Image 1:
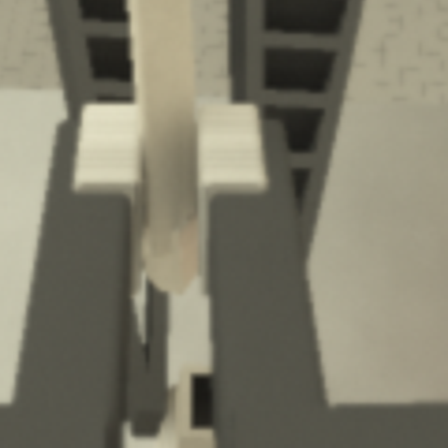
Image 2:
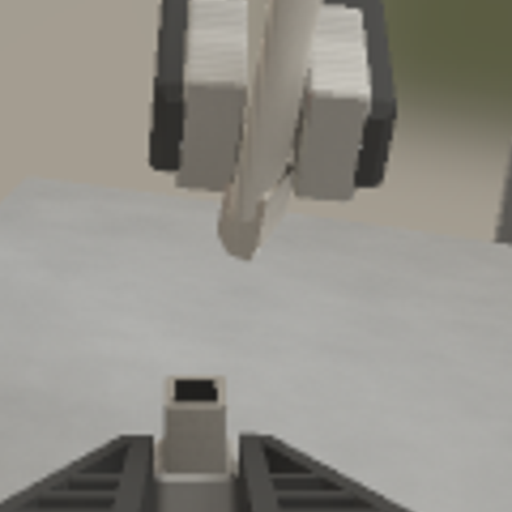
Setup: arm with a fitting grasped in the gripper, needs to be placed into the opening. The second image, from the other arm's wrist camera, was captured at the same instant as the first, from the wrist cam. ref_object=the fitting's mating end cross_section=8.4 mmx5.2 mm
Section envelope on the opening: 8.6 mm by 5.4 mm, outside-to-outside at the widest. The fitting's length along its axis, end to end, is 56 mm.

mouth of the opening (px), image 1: (209, 401)
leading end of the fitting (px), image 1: (178, 282)
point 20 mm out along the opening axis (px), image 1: (227, 332)
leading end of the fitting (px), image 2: (246, 248)
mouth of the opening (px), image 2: (195, 391)
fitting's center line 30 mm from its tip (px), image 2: (289, 32)
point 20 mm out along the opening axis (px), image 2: (194, 238)
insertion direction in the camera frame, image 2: [0.00, 0.95, 0.30]
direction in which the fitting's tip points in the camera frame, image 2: [-0.14, 0.74, 0.65]
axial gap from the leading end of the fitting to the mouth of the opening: 20.5 mm
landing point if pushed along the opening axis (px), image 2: (245, 409)
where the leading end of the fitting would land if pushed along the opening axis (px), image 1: (165, 356)

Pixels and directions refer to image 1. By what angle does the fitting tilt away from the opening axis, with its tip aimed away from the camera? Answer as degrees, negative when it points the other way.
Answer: -22

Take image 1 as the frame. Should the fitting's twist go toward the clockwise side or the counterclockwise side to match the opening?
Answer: counterclockwise

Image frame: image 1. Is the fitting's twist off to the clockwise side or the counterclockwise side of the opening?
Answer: clockwise

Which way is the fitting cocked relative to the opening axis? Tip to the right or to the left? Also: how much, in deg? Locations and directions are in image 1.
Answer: right, 12°

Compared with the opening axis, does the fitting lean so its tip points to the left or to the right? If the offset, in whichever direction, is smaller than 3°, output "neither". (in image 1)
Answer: right

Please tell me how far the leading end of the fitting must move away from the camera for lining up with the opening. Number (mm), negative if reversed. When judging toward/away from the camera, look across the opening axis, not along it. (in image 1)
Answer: -5.3

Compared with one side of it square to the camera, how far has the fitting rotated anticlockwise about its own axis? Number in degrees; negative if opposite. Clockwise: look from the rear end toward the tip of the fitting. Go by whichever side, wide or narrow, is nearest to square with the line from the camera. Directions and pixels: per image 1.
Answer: -27

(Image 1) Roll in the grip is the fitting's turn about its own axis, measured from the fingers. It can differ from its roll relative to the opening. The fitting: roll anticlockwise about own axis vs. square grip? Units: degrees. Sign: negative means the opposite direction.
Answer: -25

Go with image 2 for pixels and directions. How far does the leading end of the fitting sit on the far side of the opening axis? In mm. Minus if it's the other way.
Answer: -6.4

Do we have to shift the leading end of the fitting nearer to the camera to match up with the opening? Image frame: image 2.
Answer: no
